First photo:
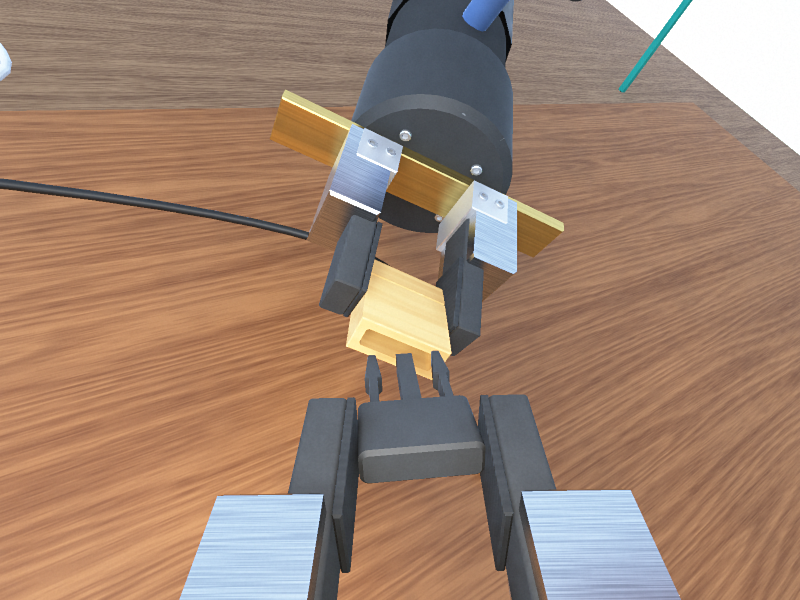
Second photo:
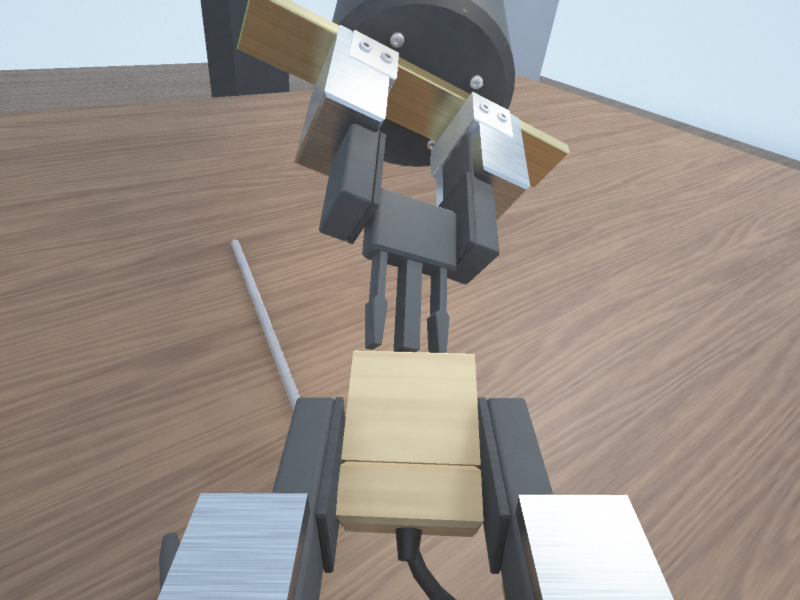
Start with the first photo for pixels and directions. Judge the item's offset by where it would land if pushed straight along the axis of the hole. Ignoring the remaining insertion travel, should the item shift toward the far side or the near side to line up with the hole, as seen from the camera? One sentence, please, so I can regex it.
It should shift toward the near side.
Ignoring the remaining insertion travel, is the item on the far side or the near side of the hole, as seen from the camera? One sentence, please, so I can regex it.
It is on the far side.
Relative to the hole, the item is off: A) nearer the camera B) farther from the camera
B
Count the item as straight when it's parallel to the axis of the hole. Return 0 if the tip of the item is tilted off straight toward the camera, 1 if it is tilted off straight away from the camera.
1
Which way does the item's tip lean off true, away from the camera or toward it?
Away
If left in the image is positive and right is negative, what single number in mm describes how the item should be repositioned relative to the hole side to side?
+1.6 mm
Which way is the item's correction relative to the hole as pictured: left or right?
Left
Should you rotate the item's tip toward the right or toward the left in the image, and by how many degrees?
Toward the right, 5°
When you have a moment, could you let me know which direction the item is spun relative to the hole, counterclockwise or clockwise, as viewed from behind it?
Counterclockwise
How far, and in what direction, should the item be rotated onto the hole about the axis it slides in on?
28 degrees clockwise
